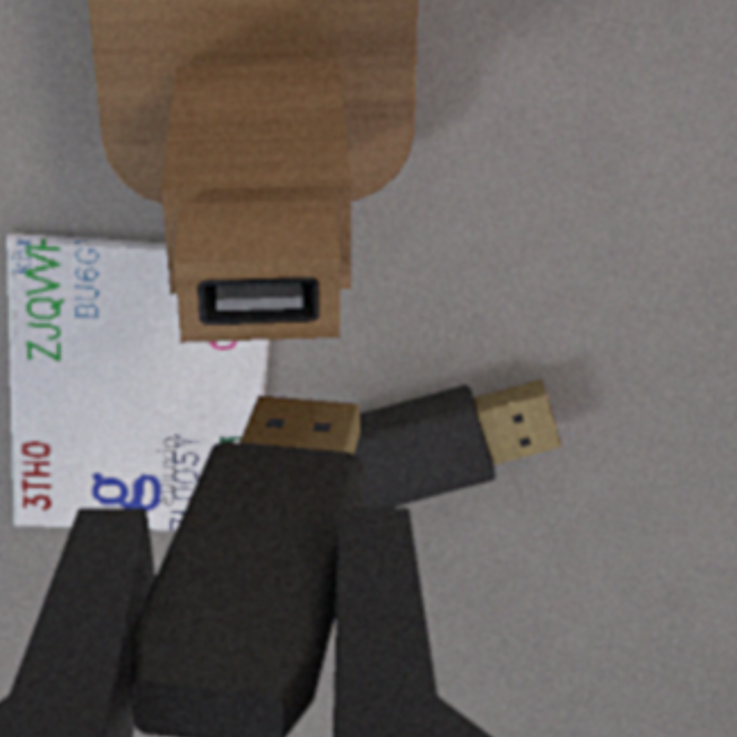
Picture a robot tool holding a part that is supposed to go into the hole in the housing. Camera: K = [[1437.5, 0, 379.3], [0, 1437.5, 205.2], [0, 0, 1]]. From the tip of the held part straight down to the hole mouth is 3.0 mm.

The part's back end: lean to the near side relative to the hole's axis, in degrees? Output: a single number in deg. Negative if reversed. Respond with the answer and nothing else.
6
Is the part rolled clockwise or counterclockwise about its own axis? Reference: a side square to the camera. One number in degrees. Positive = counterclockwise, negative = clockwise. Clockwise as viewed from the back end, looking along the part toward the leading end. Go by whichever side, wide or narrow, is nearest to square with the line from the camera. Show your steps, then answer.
Across its leading end, its midline runs from (257, 410) to (359, 418)
Square to the camera, that would run from (259, 397) to (357, 430)
So it's rolled about 16° counterclockwise
Answer: 16
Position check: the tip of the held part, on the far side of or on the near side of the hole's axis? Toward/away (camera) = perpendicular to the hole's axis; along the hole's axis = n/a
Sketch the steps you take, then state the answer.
Leading end at (308, 414), hole at (259, 301)
Gap along the axis ≈ 3.0 mm
Pushed straight in, it lands at (307, 398)
Its miss has a component of 98.7 px to the far side
Scale that way ≈ 7.03 px/mm
Offset = 98.7 / 7.03 = 14.0 mm
Answer: far side
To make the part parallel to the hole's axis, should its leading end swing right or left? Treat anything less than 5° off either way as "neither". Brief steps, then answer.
Leading end at (308, 414)
30 mm back along its center line: (251, 582)
If it were straight, that would be at (317, 607)
The difference has a component of 65.2 px left
At about 10.25 px/mm, that's 65.2 / 10.25 = 6.4 mm
Its back end leans asin(6.4 / 30) = 12° that way, so its leading end points right
Answer: left
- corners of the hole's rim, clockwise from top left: (202, 284), (314, 281), (314, 317), (204, 321)
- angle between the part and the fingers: 11°
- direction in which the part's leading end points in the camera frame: [0.14, -0.42, 0.90]
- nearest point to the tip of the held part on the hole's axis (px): (259, 316)
